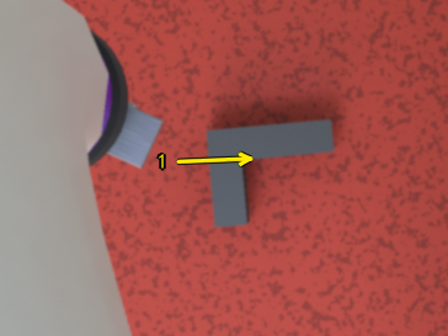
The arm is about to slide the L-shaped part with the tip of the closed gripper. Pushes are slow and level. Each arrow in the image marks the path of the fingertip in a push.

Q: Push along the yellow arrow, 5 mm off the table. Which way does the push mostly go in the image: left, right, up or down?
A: right

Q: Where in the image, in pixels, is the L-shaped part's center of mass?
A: (257, 158)

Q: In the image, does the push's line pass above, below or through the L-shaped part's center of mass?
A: Through it

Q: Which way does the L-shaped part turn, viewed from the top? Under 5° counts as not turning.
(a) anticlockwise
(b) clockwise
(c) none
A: c
